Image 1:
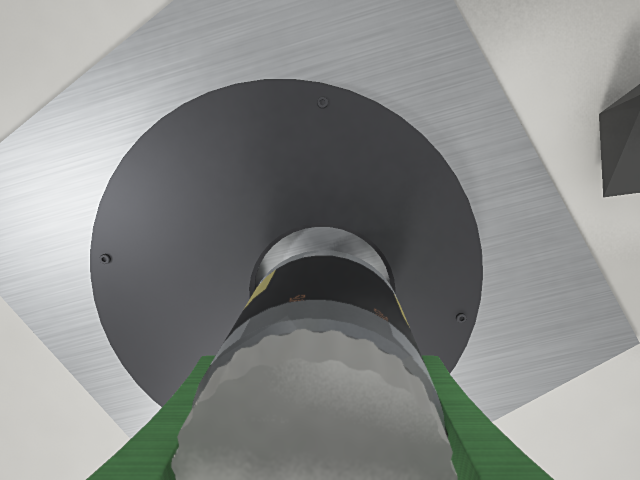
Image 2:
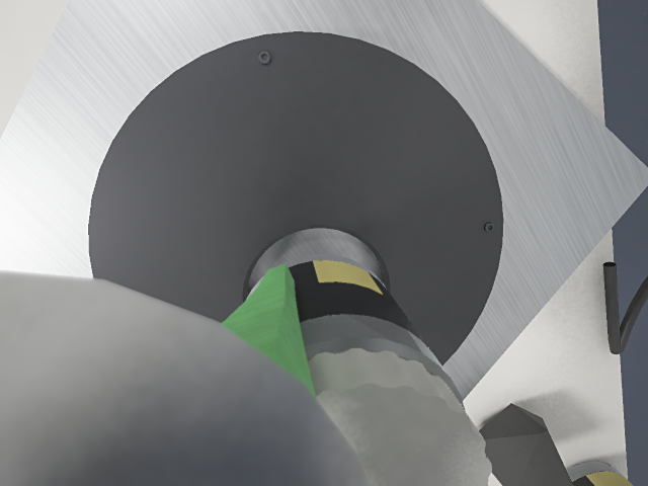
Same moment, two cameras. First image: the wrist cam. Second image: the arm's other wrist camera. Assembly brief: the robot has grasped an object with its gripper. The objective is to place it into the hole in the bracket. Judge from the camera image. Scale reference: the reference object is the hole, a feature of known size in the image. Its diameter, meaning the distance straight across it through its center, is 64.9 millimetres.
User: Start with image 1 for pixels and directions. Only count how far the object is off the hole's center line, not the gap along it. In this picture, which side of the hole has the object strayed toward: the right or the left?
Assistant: It has strayed toward the right.

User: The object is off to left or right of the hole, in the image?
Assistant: Right

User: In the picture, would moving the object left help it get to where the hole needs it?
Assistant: Yes

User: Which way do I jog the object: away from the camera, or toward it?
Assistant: toward
